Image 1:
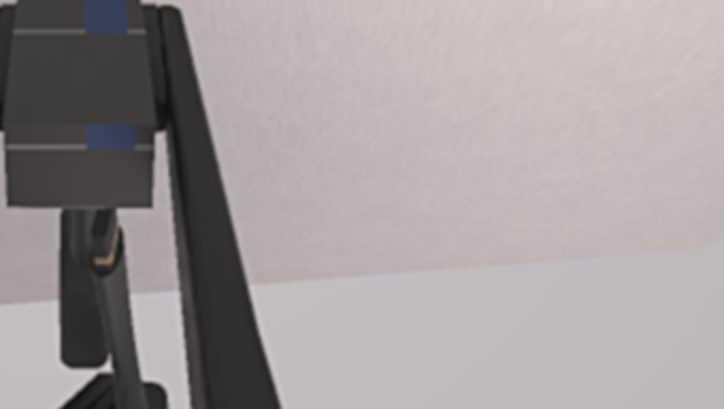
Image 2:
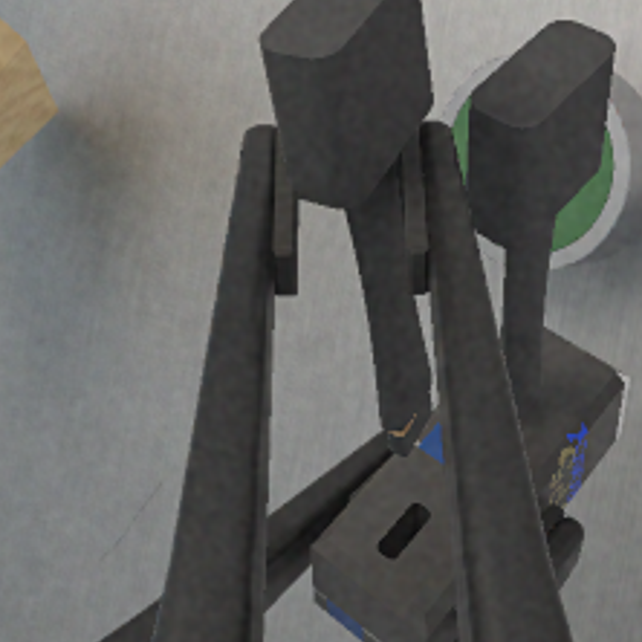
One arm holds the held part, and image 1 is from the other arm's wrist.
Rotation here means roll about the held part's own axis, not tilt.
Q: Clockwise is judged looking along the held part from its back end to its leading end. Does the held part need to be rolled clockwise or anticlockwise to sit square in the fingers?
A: Anticlockwise
